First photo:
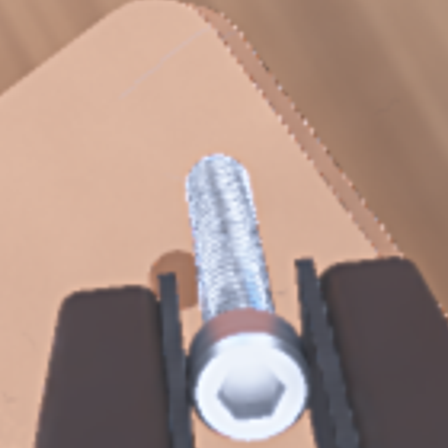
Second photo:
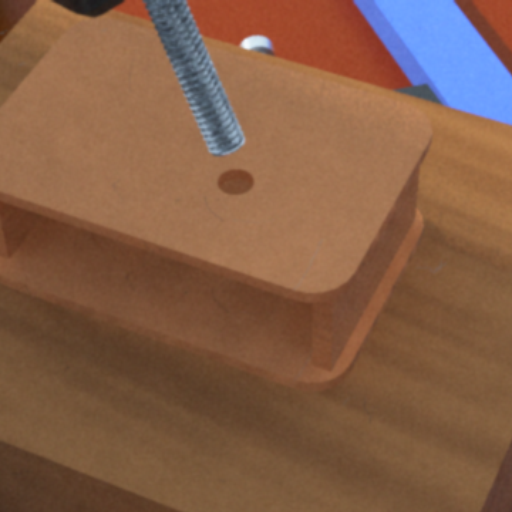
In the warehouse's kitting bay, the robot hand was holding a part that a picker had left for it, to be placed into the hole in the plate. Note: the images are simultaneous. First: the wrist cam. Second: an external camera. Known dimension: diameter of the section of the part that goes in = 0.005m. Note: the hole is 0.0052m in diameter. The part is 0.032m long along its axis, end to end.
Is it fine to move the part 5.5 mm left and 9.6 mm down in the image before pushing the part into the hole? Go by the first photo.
Not yet. Swing the part's rear end 10° left and 21° up in the image, pivoting on its tip. Then make that move, and guide it straight in.
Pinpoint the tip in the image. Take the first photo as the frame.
(217, 182)
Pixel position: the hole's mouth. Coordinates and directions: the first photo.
(178, 280)
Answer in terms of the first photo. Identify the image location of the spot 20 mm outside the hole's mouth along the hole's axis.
(141, 308)
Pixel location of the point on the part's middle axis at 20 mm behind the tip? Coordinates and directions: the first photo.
(236, 301)
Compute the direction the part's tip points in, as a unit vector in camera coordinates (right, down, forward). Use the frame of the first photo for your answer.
[0.01, -0.38, 0.93]
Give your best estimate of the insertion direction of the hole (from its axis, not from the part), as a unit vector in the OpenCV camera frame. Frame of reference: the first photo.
[0.20, -0.03, 0.98]
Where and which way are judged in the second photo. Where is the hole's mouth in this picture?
(235, 181)
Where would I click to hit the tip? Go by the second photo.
(228, 146)
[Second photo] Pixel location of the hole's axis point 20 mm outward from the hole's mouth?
(230, 73)
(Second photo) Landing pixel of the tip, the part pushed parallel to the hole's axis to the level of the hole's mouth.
(233, 238)
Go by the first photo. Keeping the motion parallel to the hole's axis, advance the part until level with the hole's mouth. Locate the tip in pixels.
(241, 170)
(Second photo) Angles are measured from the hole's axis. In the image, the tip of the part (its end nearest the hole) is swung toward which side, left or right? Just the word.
right
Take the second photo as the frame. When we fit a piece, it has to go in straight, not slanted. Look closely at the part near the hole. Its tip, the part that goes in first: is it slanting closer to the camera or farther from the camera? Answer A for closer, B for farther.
A
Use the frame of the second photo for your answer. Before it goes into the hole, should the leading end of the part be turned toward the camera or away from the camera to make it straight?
away
